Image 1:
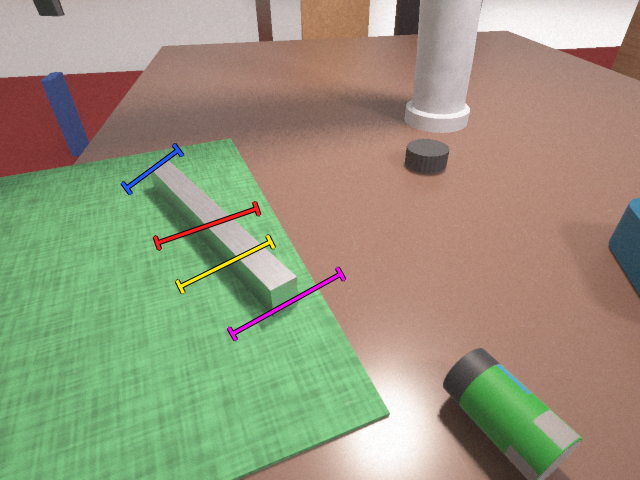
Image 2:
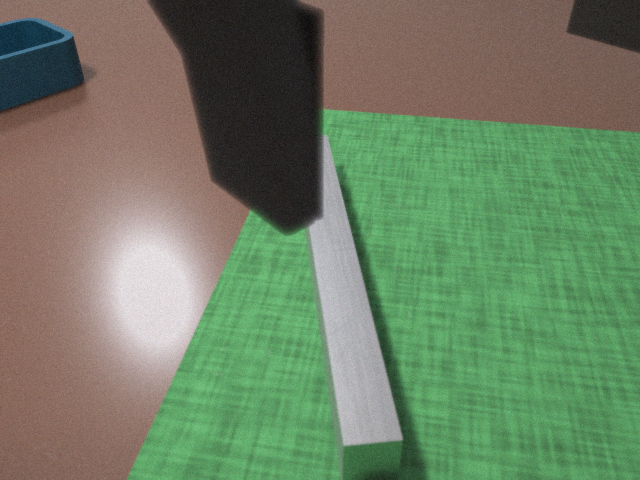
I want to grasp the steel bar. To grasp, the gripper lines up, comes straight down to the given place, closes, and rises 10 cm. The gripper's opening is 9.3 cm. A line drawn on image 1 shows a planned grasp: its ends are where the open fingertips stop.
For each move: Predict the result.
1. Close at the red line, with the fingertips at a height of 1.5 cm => It's held firmly, and lifts cleanly.
